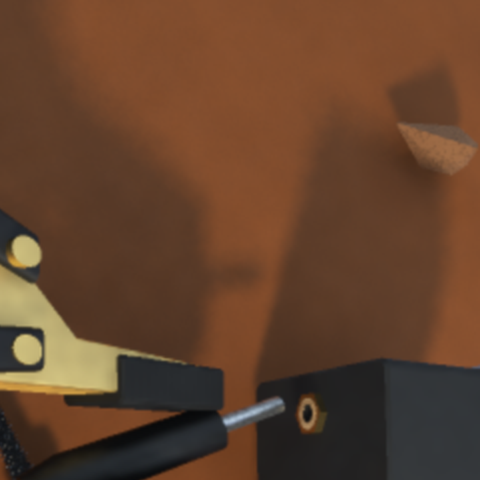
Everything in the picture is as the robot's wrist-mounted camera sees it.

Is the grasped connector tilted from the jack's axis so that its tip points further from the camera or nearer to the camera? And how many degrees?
4 degrees further
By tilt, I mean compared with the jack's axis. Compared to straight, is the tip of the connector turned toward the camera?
No
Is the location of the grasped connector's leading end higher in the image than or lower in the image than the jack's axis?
Higher
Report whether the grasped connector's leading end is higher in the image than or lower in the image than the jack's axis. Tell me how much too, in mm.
2.2 mm higher
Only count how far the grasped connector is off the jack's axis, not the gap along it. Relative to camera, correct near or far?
Near
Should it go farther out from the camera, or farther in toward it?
Farther in toward the camera, 2.8 mm.
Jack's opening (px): [307, 413]
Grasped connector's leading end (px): [281, 403]
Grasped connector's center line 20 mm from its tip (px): [205, 430]
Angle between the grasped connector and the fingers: 28 degrees
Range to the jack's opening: 17.0 cm
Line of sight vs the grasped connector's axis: 58 degrees
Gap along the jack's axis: 5.5 mm
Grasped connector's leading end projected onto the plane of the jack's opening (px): [301, 404]
